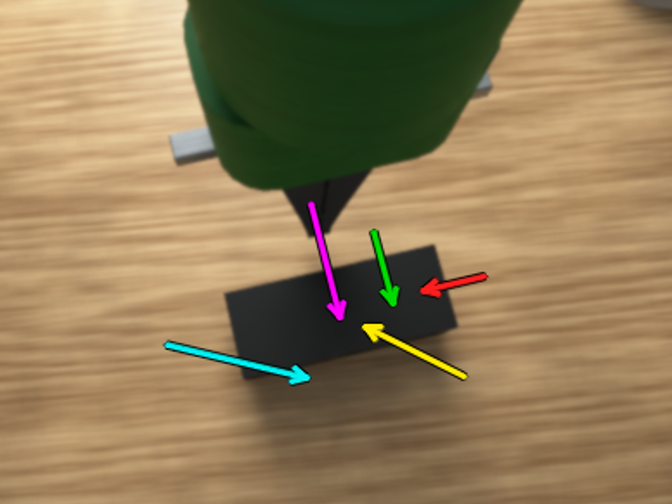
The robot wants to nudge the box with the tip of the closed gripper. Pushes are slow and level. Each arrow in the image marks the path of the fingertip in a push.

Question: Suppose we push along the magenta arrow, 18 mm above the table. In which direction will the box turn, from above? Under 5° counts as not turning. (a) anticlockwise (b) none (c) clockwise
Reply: b

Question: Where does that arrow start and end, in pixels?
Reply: From (311, 204) to (340, 317)
